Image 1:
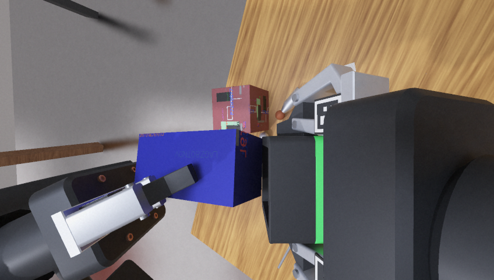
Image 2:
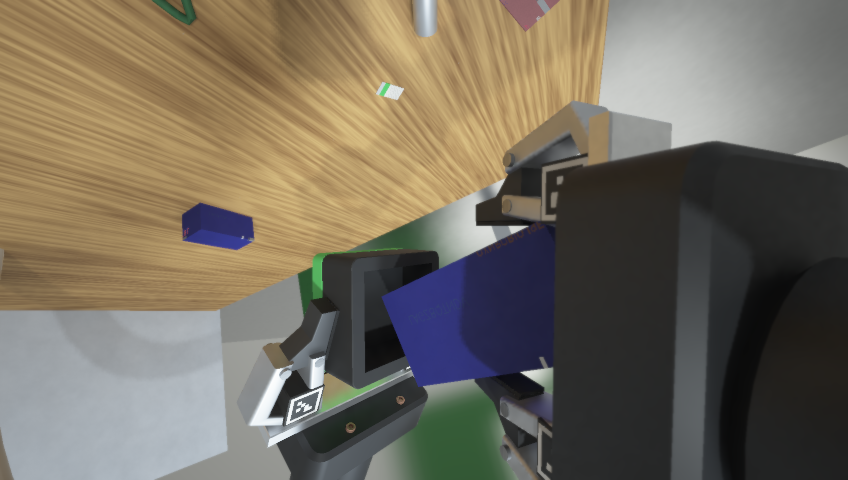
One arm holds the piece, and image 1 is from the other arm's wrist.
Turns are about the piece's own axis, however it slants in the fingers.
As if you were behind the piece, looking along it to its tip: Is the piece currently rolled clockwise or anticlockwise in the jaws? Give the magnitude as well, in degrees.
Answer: Anticlockwise, 8°
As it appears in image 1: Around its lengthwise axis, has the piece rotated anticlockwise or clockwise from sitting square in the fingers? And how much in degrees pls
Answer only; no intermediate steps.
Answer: Clockwise, 8°
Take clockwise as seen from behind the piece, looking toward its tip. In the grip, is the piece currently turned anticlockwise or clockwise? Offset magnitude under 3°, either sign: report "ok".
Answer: Anticlockwise
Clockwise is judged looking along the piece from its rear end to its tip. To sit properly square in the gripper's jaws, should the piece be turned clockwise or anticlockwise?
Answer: Clockwise
